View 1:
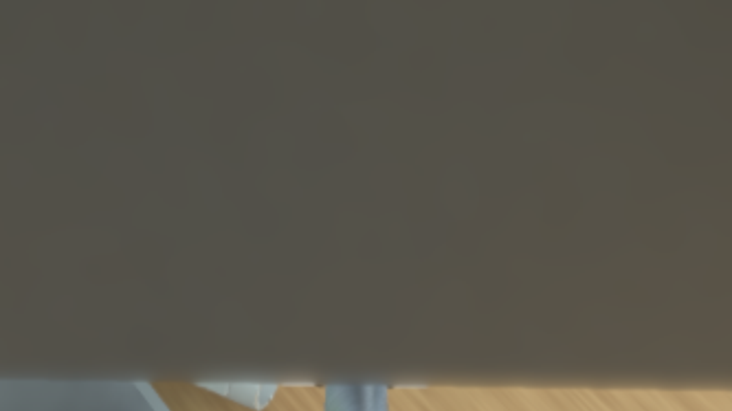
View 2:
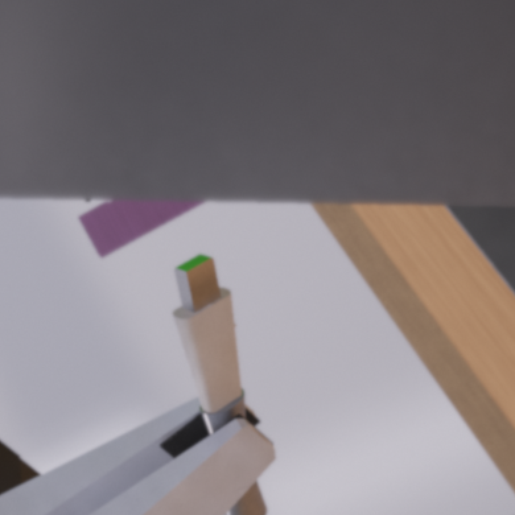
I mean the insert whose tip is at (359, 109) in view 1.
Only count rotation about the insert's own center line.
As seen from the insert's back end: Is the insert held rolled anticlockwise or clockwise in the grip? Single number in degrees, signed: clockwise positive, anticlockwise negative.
29.6
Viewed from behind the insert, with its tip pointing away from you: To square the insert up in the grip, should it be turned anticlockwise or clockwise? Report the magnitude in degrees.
29.6 degrees anticlockwise
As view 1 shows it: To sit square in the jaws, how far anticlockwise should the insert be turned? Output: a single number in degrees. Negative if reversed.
29.6
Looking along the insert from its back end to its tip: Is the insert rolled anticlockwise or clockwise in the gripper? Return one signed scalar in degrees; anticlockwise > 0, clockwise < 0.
-29.6
